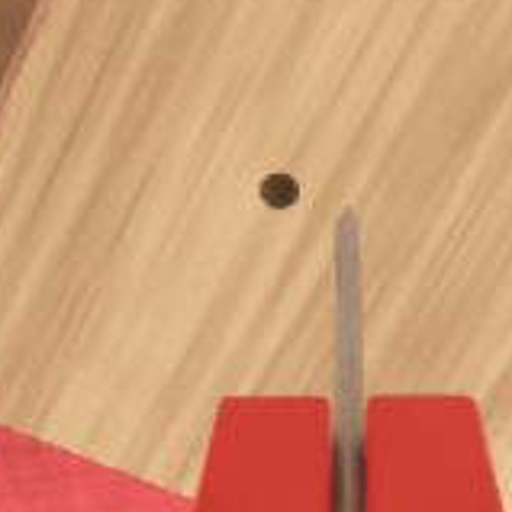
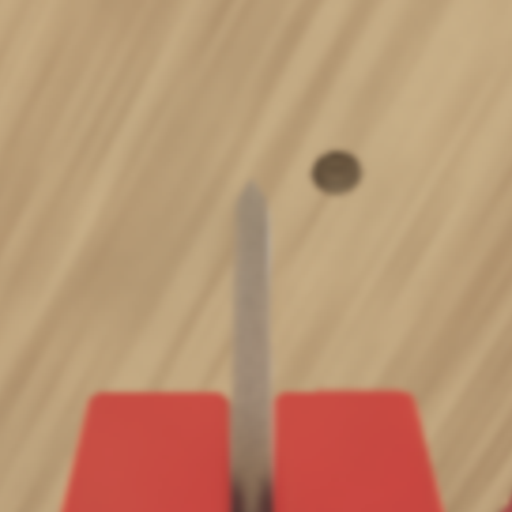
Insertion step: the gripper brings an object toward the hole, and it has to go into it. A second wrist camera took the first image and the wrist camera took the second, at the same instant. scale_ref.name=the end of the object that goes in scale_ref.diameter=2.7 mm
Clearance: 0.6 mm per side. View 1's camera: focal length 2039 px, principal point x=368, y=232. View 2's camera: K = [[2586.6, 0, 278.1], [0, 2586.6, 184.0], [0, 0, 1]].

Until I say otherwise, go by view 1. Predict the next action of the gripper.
Move the object 7 mm left. Then slide it straight in.
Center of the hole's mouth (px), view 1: x=279, y=191
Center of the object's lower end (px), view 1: x=347, y=206
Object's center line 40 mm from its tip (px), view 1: x=347, y=457
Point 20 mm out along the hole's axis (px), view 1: x=273, y=301
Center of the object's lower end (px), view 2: x=251, y=180
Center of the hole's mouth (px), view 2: x=336, y=173
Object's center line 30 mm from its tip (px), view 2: x=251, y=409
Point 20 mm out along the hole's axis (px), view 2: x=345, y=315
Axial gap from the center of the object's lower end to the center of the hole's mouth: 2 mm
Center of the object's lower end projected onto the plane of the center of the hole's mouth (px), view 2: x=251, y=166
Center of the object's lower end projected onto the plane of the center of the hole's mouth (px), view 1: x=347, y=196

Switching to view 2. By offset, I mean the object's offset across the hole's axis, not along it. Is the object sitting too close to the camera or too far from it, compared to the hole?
Too close

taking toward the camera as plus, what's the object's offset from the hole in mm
+1 mm
